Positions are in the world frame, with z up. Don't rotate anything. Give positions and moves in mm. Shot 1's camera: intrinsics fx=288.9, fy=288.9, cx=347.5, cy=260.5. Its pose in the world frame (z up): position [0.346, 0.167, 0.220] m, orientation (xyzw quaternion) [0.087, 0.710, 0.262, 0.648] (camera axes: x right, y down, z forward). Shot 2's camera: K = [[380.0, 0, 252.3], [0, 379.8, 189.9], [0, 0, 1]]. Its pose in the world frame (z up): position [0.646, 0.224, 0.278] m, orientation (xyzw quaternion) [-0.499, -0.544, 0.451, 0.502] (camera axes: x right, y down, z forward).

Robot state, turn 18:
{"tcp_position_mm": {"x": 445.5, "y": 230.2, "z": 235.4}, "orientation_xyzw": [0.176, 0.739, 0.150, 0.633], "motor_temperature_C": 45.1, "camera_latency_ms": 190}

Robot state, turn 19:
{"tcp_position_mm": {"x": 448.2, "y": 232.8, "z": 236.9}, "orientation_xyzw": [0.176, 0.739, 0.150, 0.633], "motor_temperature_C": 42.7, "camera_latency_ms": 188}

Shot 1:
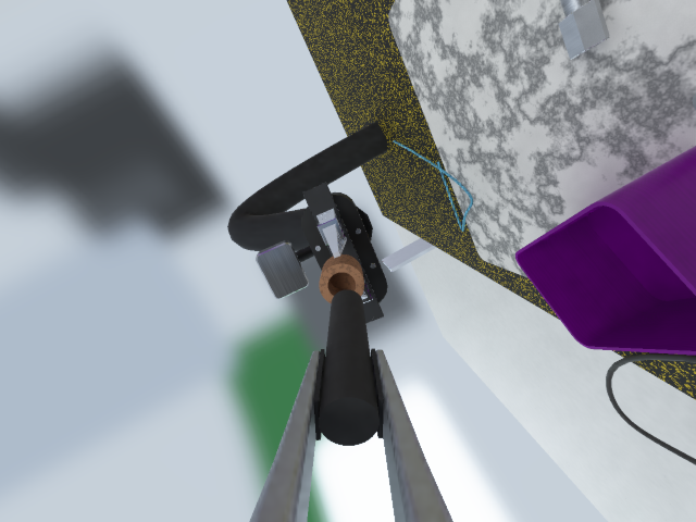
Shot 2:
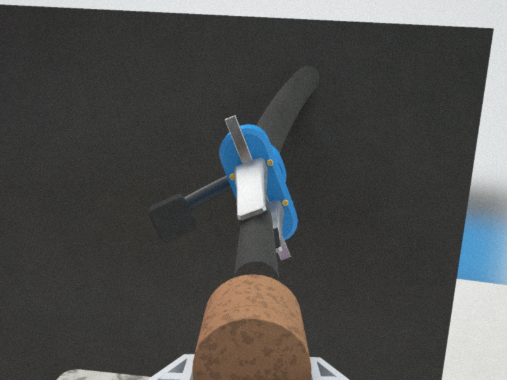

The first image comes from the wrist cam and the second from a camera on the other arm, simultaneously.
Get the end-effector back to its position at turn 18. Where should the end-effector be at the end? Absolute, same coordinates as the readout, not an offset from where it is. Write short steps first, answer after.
Now at {"x": 448.2, "y": 232.8, "z": 236.9}
Move by {"x": -2.7, "y": -2.6, "z": -1.5}
x: 448.2 - 2.7 = 445.5
y: 232.8 - 2.6 = 230.2
z: 236.9 - 1.5 = 235.4
Answer: {"x": 445.5, "y": 230.2, "z": 235.4}
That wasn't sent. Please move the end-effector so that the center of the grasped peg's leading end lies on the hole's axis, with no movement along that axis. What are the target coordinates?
{"x": 448.7, "y": 231.5, "z": 240.0}
